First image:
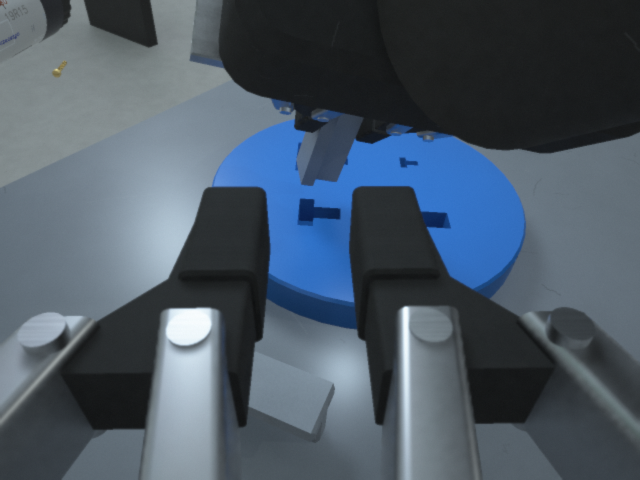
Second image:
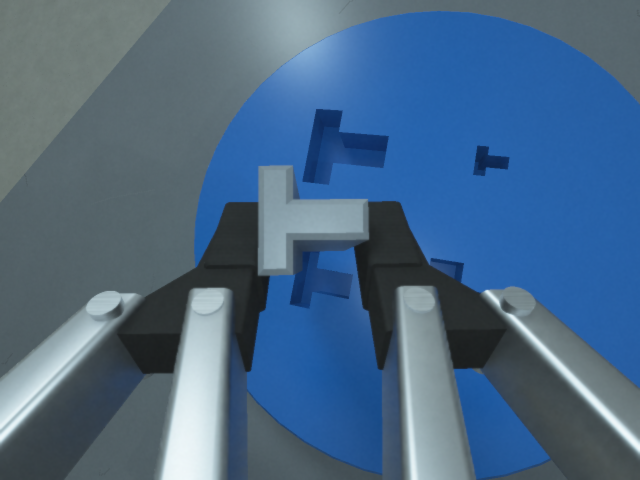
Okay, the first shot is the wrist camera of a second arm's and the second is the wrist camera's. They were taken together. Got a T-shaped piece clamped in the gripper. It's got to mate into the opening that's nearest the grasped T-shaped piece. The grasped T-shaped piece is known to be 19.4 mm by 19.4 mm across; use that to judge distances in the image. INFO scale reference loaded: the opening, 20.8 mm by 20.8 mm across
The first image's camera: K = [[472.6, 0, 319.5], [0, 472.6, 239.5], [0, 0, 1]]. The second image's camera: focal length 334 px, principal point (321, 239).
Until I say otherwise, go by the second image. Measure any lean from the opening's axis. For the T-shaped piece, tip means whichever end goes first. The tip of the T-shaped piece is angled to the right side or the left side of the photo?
It is angled to the left side.
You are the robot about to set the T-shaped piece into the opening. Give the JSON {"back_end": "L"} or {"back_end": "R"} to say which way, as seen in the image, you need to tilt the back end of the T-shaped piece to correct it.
{"back_end": "L"}
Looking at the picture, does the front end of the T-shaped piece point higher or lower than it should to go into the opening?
higher
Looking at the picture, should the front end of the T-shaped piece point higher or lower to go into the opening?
lower
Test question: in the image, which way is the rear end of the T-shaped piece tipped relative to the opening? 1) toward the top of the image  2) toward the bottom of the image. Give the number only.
2
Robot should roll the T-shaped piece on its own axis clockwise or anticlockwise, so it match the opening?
clockwise
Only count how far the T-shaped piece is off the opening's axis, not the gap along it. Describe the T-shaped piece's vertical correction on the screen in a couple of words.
Move it down
